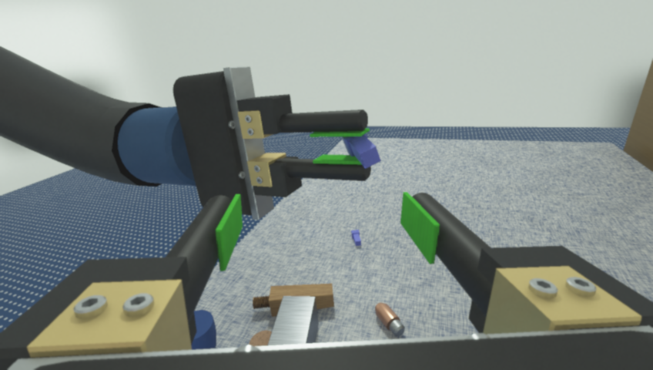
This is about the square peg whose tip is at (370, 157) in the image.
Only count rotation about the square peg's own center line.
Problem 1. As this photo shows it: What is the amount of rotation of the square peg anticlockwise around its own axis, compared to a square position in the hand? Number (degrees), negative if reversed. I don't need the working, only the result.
18.4

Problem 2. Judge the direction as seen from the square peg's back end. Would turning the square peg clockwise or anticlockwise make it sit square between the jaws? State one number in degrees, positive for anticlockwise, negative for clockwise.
18.4

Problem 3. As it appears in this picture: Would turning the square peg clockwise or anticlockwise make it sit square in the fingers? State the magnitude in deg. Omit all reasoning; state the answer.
Clockwise, 18.4°
